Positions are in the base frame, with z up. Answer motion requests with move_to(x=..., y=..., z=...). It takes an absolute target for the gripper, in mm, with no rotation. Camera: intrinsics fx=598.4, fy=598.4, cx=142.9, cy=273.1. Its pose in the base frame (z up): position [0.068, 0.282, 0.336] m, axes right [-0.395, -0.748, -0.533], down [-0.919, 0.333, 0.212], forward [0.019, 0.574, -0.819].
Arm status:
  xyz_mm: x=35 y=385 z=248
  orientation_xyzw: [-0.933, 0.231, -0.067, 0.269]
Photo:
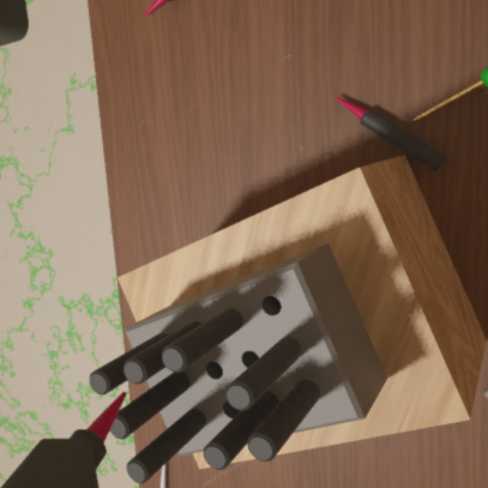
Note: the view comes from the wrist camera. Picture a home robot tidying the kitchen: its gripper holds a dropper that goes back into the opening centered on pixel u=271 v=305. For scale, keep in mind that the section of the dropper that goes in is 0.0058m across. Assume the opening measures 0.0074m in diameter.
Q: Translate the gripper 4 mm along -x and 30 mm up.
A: move_to(x=31, y=385, z=278)

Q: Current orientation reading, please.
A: [-0.933, 0.231, -0.067, 0.269]
